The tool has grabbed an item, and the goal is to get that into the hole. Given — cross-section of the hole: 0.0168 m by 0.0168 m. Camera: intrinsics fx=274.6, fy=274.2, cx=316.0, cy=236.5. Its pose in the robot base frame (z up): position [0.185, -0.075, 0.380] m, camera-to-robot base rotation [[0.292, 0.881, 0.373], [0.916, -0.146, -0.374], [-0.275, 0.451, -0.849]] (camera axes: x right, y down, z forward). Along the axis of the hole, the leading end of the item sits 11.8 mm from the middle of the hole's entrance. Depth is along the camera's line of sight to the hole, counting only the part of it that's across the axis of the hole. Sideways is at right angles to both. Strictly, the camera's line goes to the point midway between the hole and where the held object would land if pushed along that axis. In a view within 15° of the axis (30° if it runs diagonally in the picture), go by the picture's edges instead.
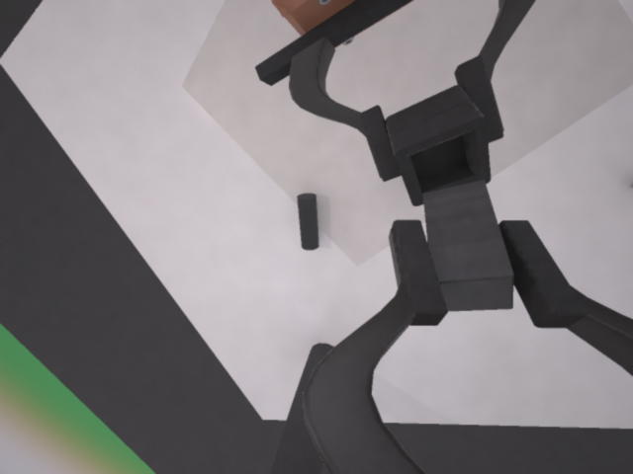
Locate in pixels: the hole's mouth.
(444, 168)
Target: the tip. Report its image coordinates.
(455, 204)
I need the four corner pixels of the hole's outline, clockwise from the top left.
(410, 158), (470, 135), (475, 177), (422, 195)
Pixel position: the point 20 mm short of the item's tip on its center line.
(466, 259)
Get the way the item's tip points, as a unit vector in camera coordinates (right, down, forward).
[0.17, -0.78, 0.60]
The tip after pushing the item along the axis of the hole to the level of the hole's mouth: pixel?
(445, 180)
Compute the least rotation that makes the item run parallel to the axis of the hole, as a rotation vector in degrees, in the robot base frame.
[-7, 0, 3]
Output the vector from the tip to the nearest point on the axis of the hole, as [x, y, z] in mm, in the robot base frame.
[-4.7, 0.0, 2.1]
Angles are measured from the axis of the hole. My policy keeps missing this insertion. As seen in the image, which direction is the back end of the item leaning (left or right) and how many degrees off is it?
Left, 8 degrees
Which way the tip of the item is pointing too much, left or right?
It points too much to the right.
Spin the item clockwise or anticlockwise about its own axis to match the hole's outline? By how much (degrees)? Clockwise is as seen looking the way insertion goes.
1° anticlockwise
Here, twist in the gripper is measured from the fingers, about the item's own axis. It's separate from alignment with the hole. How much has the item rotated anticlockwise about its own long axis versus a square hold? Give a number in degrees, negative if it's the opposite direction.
26
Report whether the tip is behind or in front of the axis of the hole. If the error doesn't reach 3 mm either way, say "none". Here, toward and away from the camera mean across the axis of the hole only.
behind
